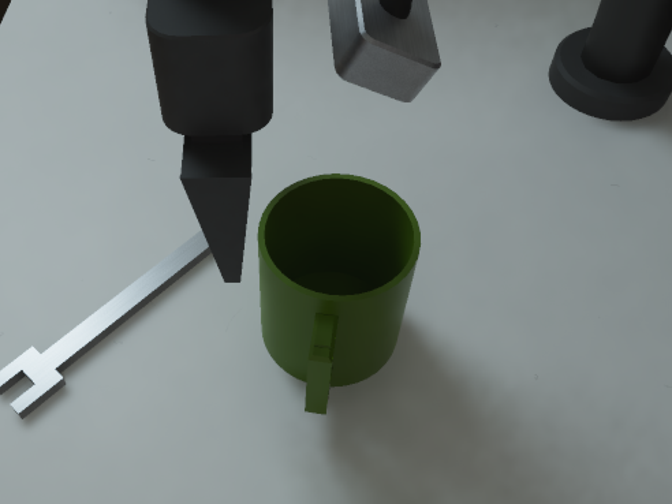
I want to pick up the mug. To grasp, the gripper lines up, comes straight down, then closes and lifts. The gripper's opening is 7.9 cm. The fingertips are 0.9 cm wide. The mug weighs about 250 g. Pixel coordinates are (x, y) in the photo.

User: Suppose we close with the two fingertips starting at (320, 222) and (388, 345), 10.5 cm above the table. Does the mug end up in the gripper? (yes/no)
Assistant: no
